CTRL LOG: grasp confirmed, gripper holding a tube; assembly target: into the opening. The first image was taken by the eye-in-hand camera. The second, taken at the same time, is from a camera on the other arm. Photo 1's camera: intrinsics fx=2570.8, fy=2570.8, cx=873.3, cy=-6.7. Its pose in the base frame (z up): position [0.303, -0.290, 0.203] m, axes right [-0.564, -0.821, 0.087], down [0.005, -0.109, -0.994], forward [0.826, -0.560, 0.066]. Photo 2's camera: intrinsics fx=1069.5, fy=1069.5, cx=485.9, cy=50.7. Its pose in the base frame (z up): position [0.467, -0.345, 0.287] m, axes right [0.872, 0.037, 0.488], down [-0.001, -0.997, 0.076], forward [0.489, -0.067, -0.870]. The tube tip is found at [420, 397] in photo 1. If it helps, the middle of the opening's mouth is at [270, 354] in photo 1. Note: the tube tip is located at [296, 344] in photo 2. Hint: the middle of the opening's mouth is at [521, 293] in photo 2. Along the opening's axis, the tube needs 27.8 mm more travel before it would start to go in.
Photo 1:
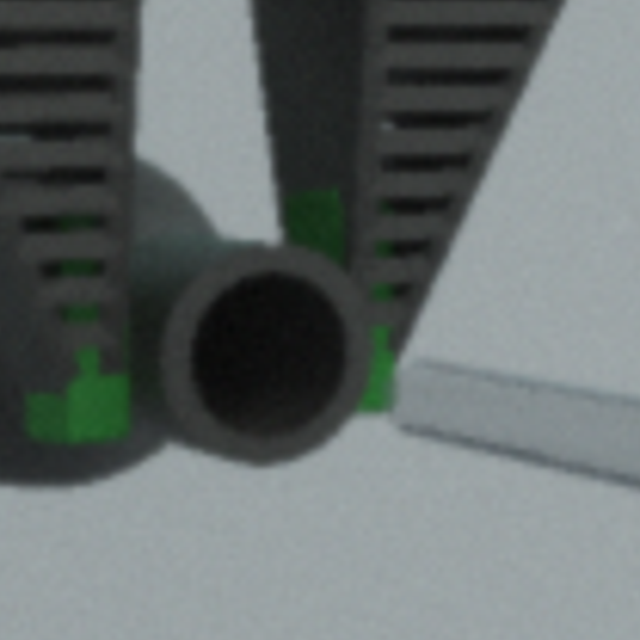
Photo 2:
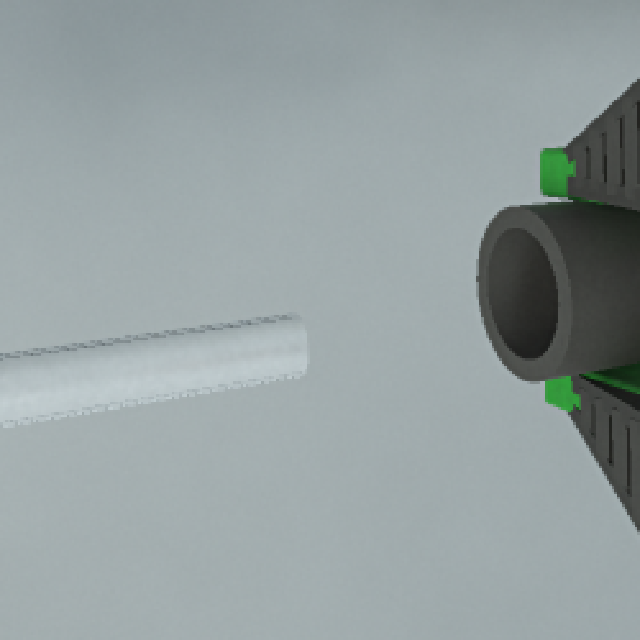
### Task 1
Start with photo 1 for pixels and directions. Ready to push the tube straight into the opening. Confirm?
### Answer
Yes. It's lined up and straight, so slide it straight in.
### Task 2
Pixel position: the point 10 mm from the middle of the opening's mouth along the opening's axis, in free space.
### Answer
[311, 362]
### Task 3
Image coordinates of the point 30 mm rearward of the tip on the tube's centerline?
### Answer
[588, 432]
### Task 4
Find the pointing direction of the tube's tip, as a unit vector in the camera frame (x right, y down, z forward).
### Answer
[-0.57, 0.04, 0.82]
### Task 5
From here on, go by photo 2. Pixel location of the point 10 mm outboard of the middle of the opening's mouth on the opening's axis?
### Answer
[448, 303]
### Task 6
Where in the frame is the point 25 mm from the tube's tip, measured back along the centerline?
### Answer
[48, 383]
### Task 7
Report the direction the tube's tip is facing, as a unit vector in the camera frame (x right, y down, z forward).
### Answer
[0.85, 0.00, 0.52]
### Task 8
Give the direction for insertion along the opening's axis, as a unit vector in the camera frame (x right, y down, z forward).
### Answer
[0.85, 0.00, 0.52]
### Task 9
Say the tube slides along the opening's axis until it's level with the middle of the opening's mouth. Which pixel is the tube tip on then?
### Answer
[513, 311]
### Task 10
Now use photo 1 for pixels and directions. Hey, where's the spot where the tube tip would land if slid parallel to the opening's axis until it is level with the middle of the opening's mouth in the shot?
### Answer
[295, 371]
